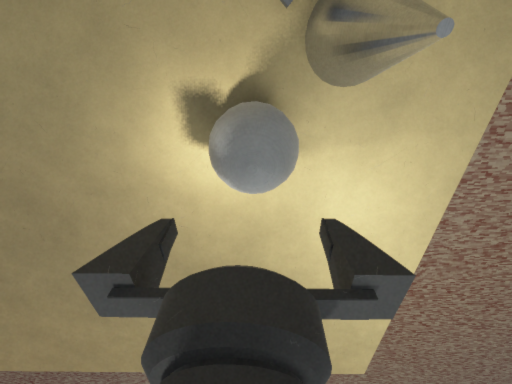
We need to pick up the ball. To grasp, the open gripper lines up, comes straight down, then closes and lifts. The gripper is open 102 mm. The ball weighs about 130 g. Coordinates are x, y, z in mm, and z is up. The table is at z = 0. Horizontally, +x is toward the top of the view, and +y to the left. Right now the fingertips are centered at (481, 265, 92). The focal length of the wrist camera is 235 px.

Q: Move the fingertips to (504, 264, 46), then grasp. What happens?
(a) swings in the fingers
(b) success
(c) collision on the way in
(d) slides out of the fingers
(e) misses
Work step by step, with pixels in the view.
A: Open fingertips: (189, 167) and (313, 167)
Their height above the table: 46 mm
Way in: clear.
The fingers overlap it by 27 mm from their tips.
Width at the pads: 69 mm
Once gripped, the pads press on it about 15° from head-on.
Weight: about 130 g
Center of mass: (253, 149), 12 mm horizontally from the middle of where it's gripped
The pads can hold that.
Answer: b

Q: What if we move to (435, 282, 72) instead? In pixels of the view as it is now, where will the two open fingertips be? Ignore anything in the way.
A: (173, 249) and (288, 250)

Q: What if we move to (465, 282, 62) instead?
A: (170, 216) and (288, 216)

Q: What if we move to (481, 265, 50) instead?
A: (191, 193) and (309, 193)

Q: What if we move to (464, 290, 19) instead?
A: (176, 191) and (277, 190)
